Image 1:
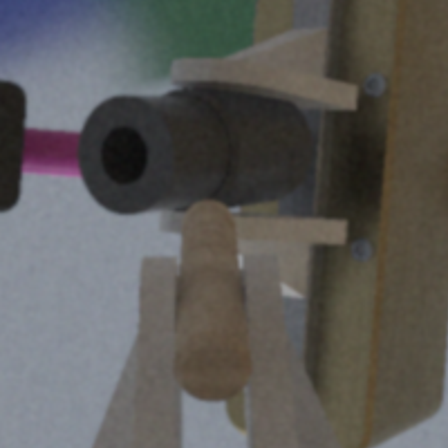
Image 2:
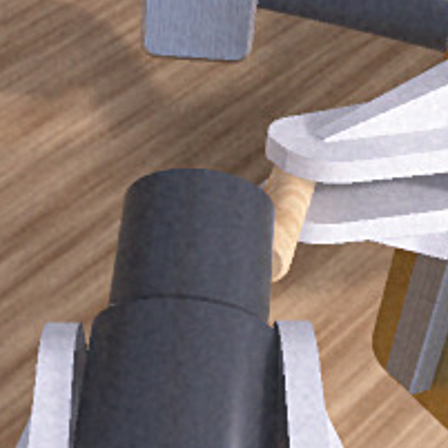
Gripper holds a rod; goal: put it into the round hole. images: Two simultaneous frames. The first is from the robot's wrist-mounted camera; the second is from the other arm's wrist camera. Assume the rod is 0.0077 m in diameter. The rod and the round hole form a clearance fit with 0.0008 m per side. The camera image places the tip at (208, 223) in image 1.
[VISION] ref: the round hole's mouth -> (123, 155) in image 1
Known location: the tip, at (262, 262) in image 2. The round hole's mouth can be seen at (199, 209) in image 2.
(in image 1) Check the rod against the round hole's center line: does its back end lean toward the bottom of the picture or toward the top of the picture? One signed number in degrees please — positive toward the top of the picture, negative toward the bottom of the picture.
-14.9

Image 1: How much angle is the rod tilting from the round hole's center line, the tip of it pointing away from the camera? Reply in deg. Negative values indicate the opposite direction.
31.1

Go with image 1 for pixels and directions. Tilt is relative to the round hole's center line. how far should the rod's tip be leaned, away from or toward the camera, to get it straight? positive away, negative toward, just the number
-31.1°

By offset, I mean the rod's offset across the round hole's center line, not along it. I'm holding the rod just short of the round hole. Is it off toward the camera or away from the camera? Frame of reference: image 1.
It's off toward the camera.

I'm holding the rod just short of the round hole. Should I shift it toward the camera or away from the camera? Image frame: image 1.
I should shift it away from the camera.

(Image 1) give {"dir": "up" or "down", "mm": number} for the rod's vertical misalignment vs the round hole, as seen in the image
{"dir": "down", "mm": 11.8}
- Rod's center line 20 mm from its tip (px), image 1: (209, 271)
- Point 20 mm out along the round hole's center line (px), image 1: (36, 160)
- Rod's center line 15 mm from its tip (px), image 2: (279, 216)
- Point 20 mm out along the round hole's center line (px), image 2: (212, 81)
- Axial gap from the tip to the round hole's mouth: 1.8 mm
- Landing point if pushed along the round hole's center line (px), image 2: (261, 274)
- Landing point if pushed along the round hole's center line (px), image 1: (214, 222)

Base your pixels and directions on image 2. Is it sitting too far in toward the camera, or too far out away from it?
Too far out away from it

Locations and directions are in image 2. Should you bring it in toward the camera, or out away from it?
In toward the camera
